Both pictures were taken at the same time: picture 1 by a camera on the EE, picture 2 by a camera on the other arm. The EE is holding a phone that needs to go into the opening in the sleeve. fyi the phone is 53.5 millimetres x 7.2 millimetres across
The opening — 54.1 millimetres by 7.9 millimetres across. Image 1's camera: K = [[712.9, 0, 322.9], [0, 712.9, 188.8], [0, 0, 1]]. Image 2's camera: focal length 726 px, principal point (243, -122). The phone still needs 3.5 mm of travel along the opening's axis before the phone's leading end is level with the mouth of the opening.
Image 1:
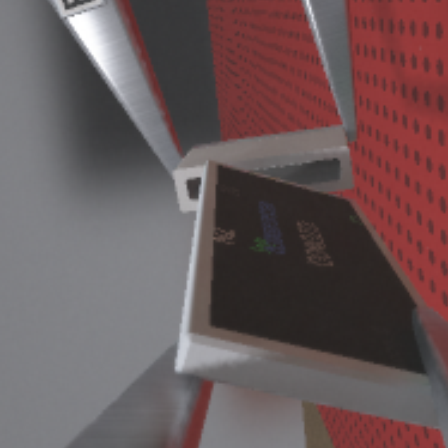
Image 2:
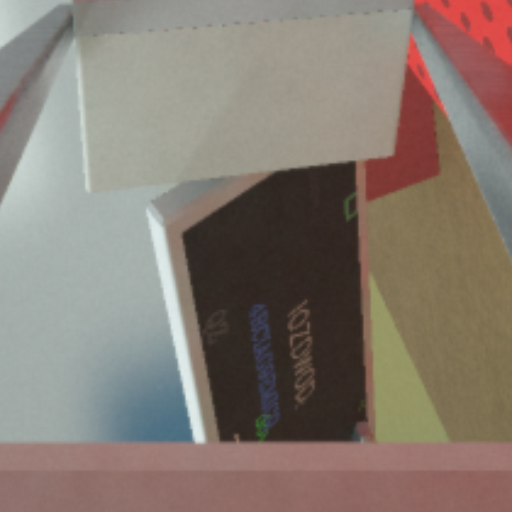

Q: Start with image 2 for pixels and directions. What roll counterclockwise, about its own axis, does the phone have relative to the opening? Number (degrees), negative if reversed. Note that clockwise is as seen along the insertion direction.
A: -25.5
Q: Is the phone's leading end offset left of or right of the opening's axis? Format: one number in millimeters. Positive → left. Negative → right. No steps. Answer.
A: -4.5
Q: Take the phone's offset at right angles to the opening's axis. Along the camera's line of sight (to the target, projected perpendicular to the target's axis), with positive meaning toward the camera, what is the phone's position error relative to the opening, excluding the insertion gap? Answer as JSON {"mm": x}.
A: {"mm": -4.4}
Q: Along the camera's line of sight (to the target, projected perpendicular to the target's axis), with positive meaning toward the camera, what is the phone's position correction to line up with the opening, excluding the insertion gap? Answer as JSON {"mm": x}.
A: {"mm": 4.4}
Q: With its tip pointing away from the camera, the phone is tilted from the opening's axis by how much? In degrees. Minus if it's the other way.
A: -1.4
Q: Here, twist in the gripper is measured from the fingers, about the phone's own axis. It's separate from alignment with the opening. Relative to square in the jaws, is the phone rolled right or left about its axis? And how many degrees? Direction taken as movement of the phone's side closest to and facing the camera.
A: right, 18.1°
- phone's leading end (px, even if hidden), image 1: (279, 189)
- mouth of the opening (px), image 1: (263, 179)
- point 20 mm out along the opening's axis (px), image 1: (259, 194)
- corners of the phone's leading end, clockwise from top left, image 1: (209, 162), (352, 201), (347, 215), (204, 176)
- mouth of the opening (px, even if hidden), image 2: (240, 145)
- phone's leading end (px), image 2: (261, 144)
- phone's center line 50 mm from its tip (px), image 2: (279, 303)
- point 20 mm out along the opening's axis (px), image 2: (237, 218)
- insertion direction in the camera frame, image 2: [0.02, -0.92, -0.38]
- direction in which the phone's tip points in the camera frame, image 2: [-0.10, -0.91, -0.40]
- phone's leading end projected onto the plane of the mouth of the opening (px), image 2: (262, 131)
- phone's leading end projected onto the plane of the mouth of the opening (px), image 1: (280, 186)
